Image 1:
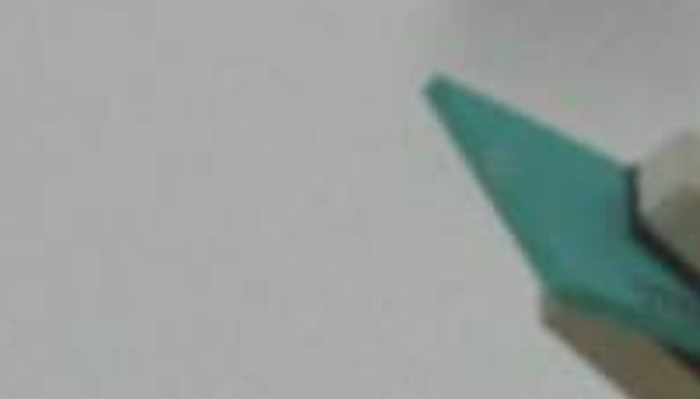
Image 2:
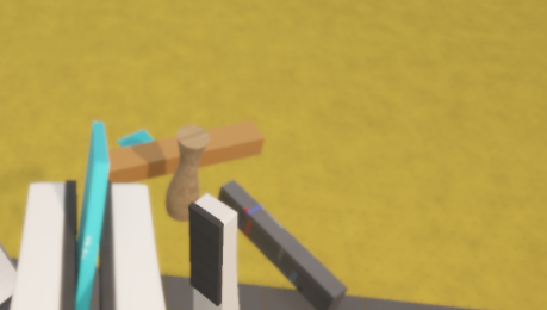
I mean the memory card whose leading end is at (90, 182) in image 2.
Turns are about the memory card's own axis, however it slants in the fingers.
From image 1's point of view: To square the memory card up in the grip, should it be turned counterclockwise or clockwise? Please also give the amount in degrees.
Clockwise, 7°
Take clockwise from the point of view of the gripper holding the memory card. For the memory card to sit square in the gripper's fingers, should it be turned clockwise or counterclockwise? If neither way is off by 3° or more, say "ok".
Counterclockwise
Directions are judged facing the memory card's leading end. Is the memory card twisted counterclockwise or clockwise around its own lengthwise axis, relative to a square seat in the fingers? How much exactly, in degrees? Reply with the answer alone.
Counterclockwise, 7°
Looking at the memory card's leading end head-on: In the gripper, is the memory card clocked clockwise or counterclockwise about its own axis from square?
Counterclockwise
